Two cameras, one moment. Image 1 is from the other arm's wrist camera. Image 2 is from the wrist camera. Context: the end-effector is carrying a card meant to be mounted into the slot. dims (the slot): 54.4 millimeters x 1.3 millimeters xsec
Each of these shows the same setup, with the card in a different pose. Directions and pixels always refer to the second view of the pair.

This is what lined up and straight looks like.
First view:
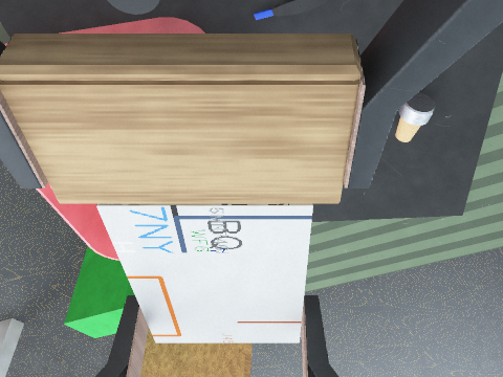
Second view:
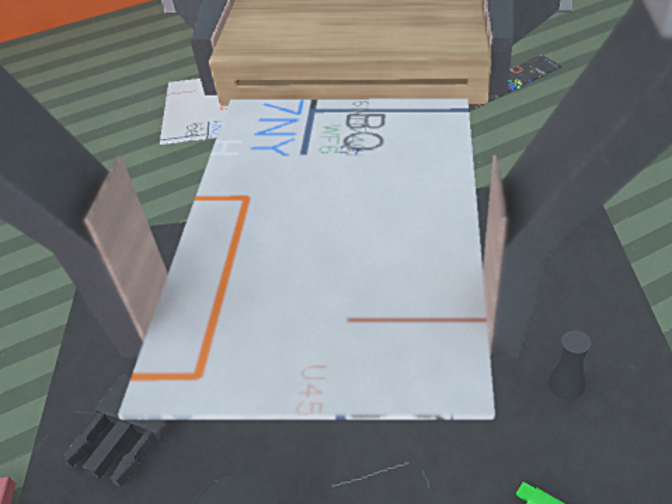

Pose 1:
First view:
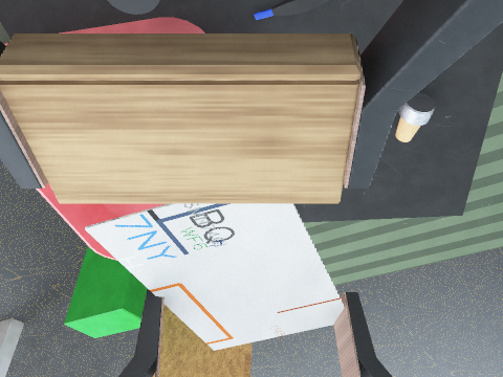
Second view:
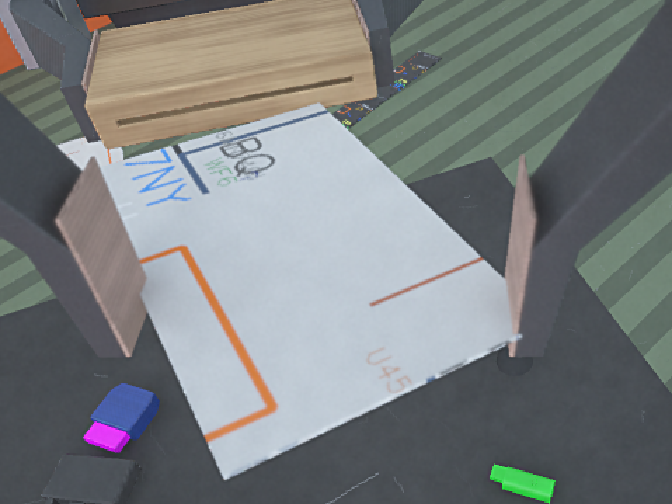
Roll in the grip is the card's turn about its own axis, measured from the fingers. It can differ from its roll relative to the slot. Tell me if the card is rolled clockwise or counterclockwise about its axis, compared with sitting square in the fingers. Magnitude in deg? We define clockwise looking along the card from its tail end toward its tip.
Counterclockwise, 1 degree

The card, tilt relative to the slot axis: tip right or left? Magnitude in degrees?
Left, 18 degrees

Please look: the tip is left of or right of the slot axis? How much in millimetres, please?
Left, 6.6 mm

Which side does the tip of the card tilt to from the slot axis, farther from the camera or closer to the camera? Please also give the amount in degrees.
Farther, 5 degrees

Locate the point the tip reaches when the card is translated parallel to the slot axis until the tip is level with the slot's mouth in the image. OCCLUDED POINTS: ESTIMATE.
[208, 115]

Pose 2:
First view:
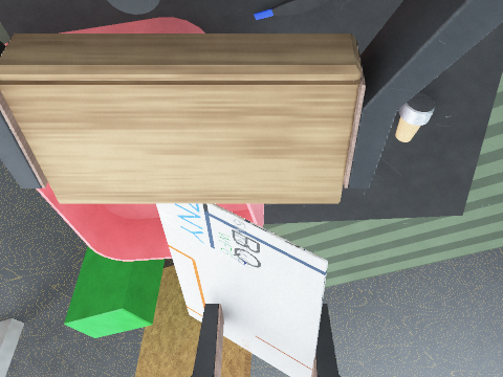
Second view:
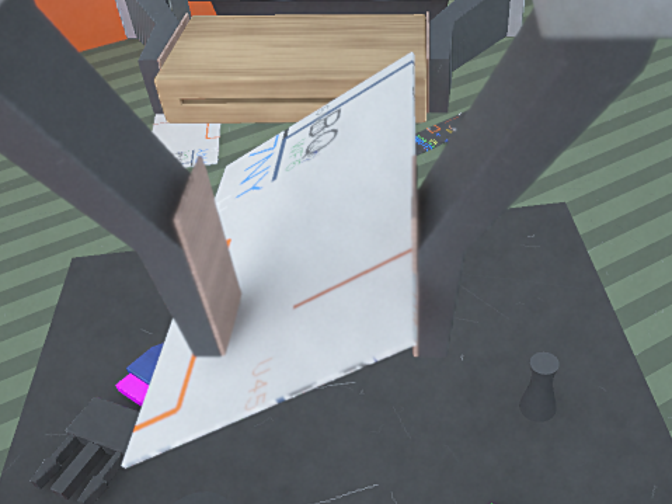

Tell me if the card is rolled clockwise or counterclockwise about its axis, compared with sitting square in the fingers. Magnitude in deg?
Counterclockwise, 31 degrees

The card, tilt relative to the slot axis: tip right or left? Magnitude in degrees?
0 degrees

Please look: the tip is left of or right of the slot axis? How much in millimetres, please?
Right, 5.5 mm

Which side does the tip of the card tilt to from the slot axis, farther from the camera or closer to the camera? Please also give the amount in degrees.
Farther, 1 degree

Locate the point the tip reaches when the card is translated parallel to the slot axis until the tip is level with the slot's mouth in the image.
[318, 95]

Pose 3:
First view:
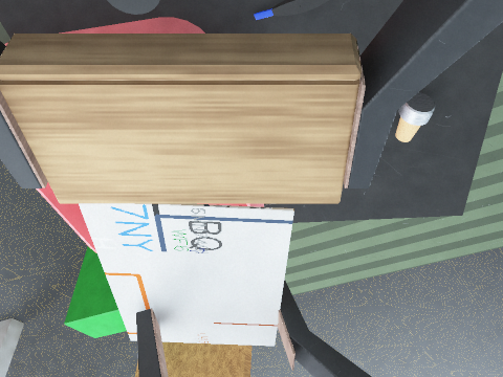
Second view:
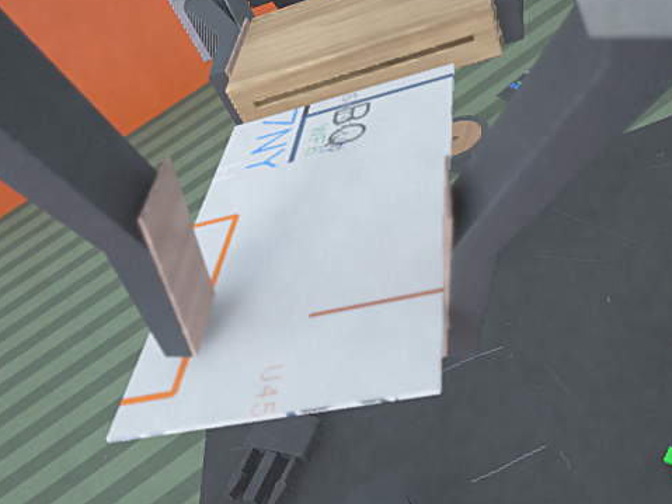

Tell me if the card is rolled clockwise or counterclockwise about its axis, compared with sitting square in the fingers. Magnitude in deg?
Counterclockwise, 18 degrees

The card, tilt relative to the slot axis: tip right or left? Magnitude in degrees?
Right, 3 degrees

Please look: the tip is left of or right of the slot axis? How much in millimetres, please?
Left, 3.9 mm

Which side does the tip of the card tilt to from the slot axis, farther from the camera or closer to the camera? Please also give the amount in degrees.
Closer, 1 degree

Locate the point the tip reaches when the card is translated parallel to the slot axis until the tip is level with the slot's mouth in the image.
[342, 79]

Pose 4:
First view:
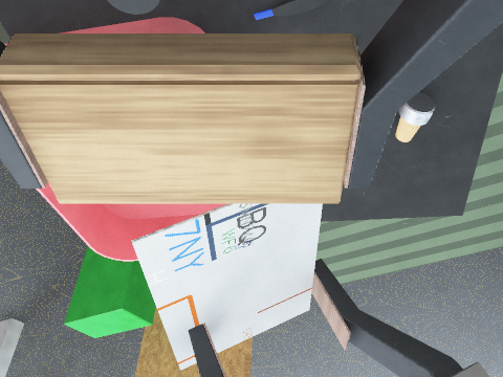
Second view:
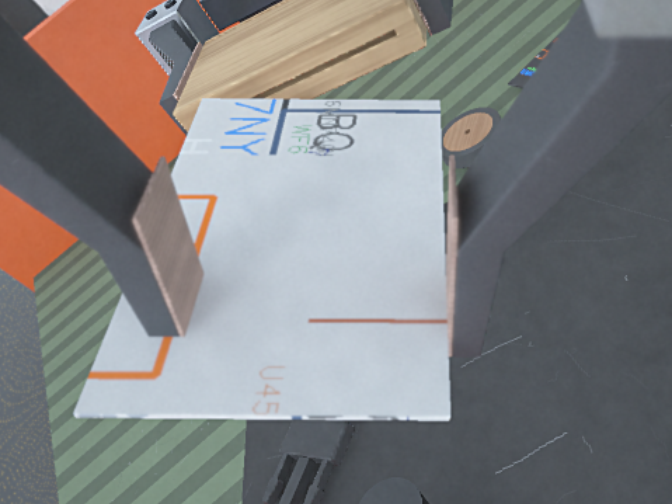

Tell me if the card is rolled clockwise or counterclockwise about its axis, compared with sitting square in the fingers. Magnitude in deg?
Clockwise, 1 degree

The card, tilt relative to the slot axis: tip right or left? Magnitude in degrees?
0 degrees

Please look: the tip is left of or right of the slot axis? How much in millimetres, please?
Right, 6.9 mm

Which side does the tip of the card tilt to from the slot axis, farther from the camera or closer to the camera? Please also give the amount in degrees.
0 degrees

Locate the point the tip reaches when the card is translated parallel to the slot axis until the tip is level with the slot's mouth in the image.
[325, 78]

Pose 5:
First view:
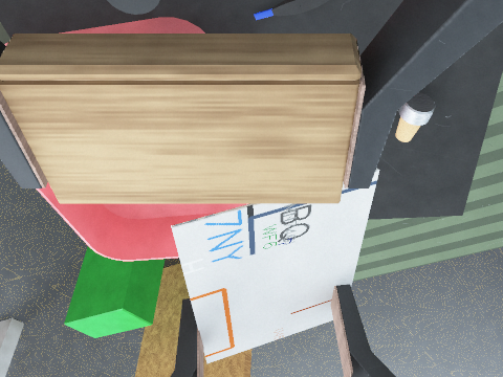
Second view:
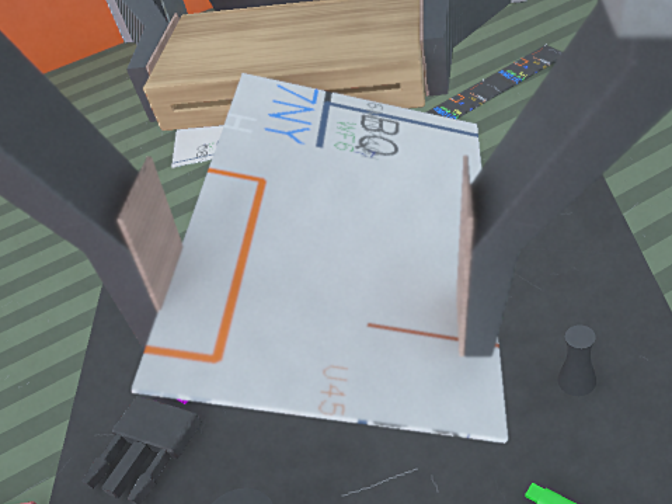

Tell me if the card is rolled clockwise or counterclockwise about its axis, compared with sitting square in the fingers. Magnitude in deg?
Clockwise, 14 degrees

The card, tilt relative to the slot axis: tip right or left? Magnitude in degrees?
0 degrees

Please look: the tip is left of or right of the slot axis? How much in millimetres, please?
Right, 17.5 mm

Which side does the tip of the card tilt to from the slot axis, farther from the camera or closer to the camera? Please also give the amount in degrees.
0 degrees

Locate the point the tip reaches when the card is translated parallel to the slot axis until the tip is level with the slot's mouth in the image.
[364, 90]
